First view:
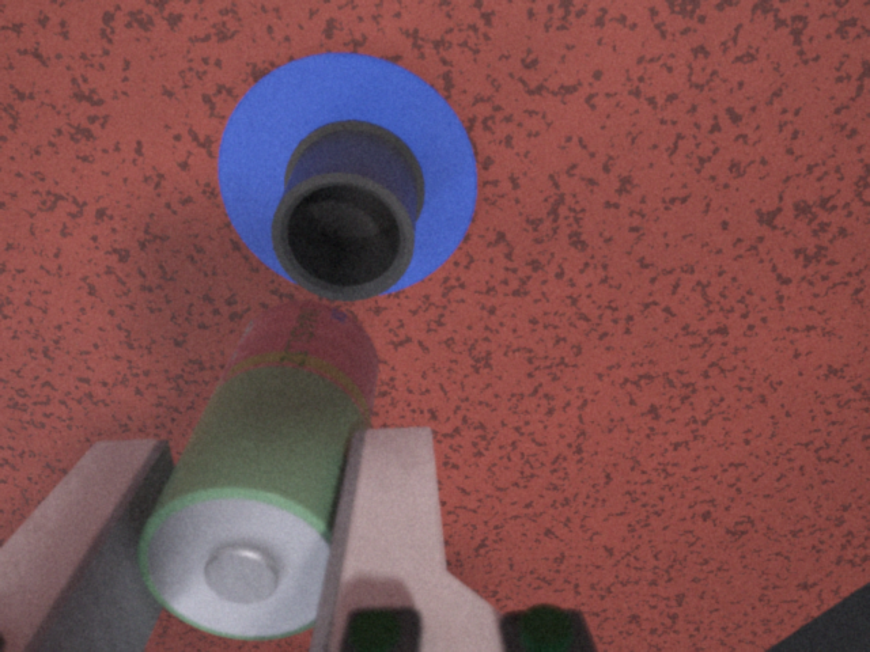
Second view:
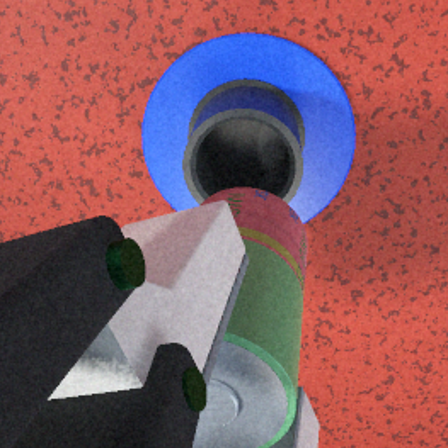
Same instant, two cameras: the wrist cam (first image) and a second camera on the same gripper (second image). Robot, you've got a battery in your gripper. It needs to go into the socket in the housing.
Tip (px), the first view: (308, 363)
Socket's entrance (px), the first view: (343, 240)
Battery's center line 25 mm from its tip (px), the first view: (282, 446)
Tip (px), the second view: (246, 242)
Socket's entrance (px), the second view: (242, 167)
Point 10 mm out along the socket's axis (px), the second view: (241, 180)
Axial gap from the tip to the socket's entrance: 45 mm
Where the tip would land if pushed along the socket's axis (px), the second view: (251, 171)
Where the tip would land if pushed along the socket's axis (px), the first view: (336, 248)

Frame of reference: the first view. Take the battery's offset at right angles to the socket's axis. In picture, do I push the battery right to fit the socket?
Yes

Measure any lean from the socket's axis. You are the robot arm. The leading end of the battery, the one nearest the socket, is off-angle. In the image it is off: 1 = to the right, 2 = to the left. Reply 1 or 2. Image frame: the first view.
1

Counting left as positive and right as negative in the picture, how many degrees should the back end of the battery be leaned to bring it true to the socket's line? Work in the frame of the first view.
-2°

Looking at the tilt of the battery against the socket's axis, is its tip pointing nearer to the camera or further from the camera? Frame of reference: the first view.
Further

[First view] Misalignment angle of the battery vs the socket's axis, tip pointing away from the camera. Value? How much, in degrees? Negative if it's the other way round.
5

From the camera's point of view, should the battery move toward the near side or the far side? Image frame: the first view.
Toward the near side.

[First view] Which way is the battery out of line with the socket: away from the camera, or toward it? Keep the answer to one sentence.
It is out of line away from the camera.
